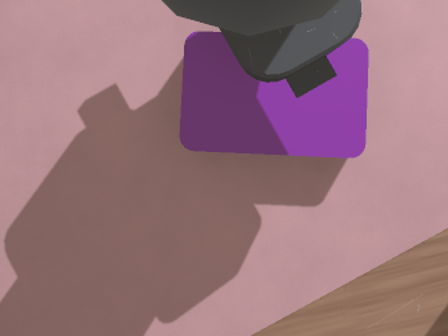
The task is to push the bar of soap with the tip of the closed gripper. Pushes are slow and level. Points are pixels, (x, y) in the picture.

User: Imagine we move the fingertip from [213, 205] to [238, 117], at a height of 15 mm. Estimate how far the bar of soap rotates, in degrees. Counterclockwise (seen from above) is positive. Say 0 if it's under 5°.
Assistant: -14
